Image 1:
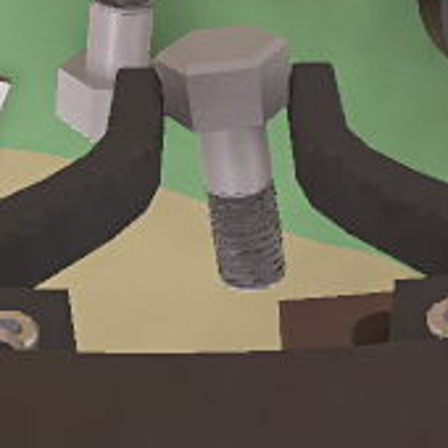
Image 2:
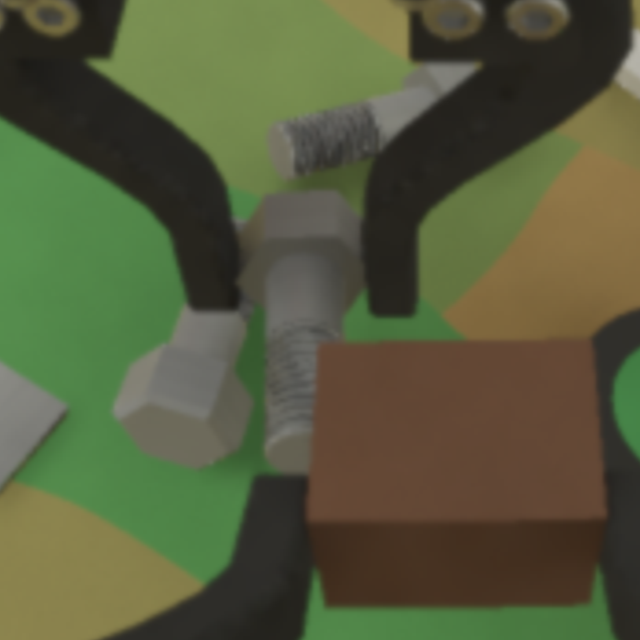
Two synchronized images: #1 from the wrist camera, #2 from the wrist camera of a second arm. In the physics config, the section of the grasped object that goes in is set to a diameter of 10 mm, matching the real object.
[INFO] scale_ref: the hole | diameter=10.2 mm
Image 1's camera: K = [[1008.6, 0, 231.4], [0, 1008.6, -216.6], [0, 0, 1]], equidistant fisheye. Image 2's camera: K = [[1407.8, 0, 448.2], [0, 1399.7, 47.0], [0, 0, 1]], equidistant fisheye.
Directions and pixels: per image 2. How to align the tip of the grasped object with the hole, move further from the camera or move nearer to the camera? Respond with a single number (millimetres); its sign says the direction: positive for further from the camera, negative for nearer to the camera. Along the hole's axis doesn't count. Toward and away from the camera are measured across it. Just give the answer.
-16.2
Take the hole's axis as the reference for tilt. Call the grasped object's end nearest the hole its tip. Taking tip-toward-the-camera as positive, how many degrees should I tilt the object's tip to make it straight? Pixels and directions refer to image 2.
-5 degrees
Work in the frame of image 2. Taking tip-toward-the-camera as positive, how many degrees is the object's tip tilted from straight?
5 degrees
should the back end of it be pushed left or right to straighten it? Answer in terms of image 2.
right
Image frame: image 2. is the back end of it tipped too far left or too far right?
left
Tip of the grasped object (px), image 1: [253, 274]
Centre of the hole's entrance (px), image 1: [388, 334]
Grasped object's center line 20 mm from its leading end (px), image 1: [235, 156]
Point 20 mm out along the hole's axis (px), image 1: [391, 217]
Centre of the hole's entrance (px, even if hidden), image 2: [460, 389]
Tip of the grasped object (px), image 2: [306, 455]
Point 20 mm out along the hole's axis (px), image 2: [458, 242]
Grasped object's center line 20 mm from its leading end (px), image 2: [305, 325]
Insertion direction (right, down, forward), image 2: [0.01, 0.68, -0.73]
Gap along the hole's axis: 0.7 mm
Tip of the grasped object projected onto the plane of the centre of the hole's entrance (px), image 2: [306, 460]
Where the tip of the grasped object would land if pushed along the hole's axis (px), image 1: [253, 278]
